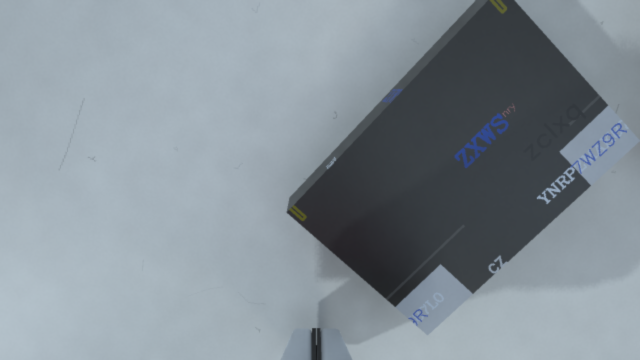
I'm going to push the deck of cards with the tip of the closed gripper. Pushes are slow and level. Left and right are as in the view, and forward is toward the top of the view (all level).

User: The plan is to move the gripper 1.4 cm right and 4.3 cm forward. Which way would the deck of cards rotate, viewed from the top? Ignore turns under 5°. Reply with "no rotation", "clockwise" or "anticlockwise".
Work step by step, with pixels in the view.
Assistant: The push goes from (315, 350) to (358, 231).
In the view, it goes mostly up.
The center of mass is at (451, 171).
The push's line passes left of the center of mass.
Pushing up, left of the center of mass, turns it clockwise.
Answer: clockwise
